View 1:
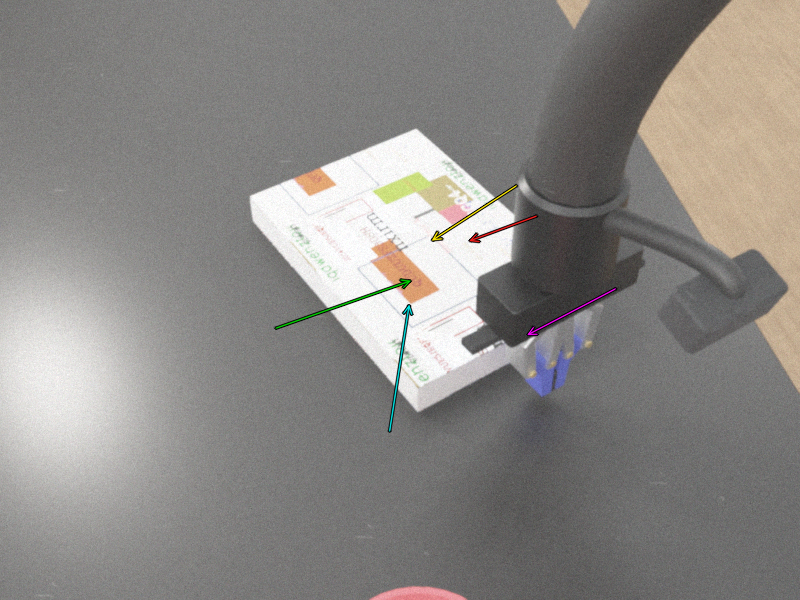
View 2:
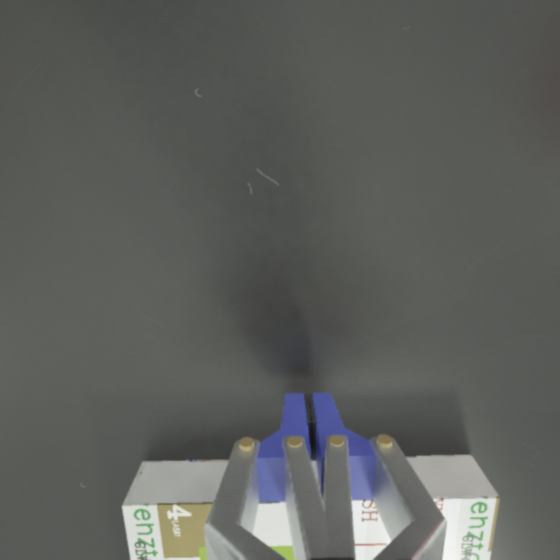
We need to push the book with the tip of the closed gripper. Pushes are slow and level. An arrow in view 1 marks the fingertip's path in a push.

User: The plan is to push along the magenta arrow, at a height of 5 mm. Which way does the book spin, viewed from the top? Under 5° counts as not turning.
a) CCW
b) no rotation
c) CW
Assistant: c
